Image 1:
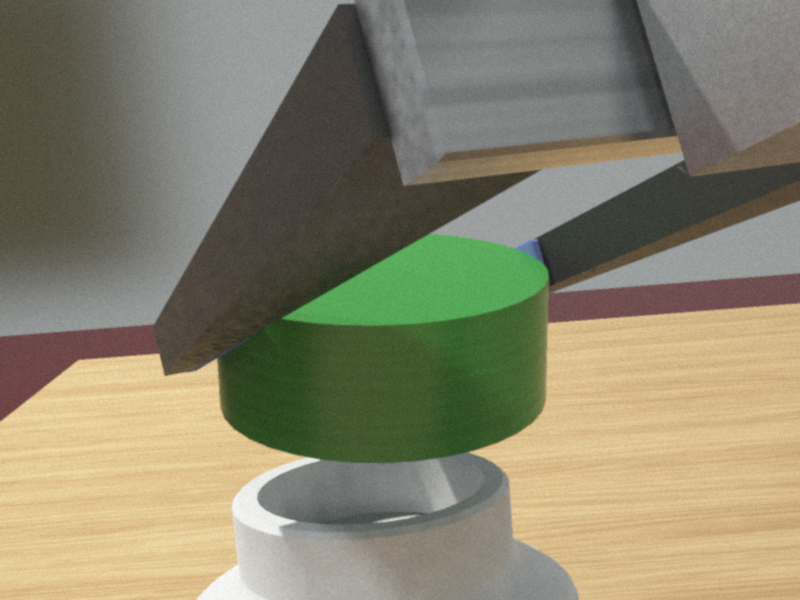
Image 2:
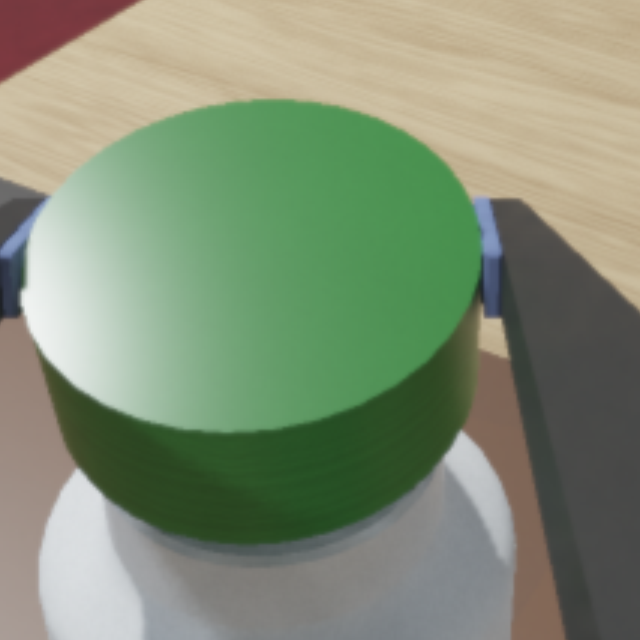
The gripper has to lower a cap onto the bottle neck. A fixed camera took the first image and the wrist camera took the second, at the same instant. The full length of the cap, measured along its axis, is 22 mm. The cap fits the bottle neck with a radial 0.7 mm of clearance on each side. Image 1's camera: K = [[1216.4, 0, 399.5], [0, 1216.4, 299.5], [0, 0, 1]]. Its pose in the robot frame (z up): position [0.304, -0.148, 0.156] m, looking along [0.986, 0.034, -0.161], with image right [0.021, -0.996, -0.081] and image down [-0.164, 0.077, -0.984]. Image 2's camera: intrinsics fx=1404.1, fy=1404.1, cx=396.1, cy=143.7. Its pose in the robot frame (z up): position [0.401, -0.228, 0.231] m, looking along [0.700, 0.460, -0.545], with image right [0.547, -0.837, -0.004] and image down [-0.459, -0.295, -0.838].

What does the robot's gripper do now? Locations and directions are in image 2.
Tilt the cap's upper end 2.1° right and 8.4° away from the camera, pivoting on its leading end. Shift the cap 5.8 mm away from the camera. Then push it straight on.

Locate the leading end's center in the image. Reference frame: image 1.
[383, 395]

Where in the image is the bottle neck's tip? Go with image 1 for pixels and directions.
[370, 484]

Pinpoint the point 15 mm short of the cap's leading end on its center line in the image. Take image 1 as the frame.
[381, 312]

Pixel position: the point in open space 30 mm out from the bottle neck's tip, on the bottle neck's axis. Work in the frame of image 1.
[355, 319]

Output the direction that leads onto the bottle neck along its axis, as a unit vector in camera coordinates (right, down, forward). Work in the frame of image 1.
[0.08, 0.98, 0.16]

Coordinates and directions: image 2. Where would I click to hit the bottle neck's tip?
[271, 424]

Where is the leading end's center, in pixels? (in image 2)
[267, 361]

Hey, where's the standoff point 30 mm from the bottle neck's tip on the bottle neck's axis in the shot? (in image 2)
[259, 257]

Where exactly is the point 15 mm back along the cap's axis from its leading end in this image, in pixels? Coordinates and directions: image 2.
[257, 284]

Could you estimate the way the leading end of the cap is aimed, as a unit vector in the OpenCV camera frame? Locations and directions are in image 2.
[0.02, 0.75, 0.66]

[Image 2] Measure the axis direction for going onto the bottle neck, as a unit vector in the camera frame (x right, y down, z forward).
[0.00, 0.84, 0.55]

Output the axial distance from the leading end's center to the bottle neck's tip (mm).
17.1 mm

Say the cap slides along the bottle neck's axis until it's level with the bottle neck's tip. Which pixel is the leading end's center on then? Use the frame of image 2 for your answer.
[274, 454]

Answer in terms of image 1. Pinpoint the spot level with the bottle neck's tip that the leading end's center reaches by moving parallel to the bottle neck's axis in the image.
[391, 490]

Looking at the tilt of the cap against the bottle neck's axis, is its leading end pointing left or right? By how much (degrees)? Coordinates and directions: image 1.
left, 3.3°

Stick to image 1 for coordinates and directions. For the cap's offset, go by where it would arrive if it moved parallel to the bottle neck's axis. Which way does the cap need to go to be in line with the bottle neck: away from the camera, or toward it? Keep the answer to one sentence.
It needs to go away from the camera.
